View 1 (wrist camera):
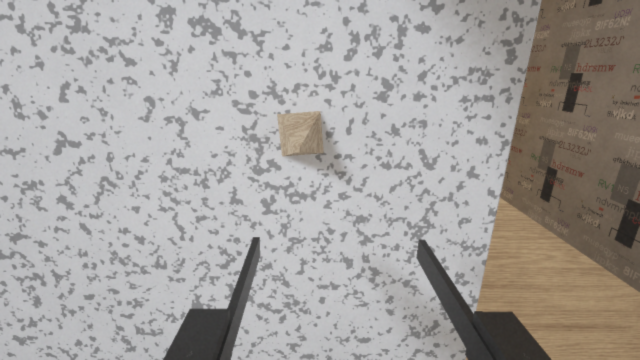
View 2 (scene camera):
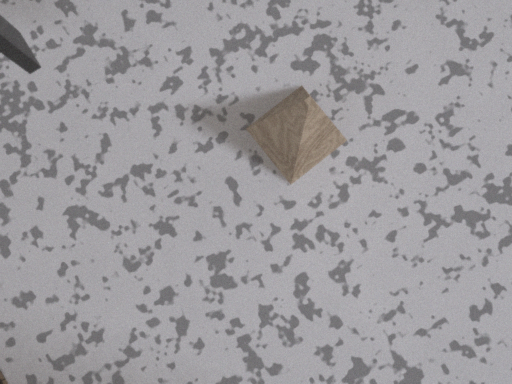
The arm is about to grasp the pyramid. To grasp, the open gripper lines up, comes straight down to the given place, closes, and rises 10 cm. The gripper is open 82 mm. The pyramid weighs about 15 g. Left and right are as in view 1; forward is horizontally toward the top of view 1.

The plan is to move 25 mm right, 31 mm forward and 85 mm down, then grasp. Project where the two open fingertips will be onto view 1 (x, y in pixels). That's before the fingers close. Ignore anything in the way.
(309, 150) and (419, 152)

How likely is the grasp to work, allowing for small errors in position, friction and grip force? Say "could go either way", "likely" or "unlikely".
unlikely

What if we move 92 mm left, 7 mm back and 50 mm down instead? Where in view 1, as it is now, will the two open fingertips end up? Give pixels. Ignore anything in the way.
(134, 217) and (257, 219)

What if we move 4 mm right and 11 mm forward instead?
(267, 227) and (427, 229)

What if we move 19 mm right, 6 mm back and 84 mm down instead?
(302, 197) and (407, 199)

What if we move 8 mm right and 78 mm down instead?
(287, 192) and (396, 194)

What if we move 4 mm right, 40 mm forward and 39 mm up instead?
(247, 203) and (468, 207)

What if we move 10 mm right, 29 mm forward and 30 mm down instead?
(282, 174) and (423, 177)

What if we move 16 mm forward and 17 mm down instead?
(263, 204) and (410, 206)

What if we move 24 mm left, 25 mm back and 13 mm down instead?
(224, 271) and (365, 273)
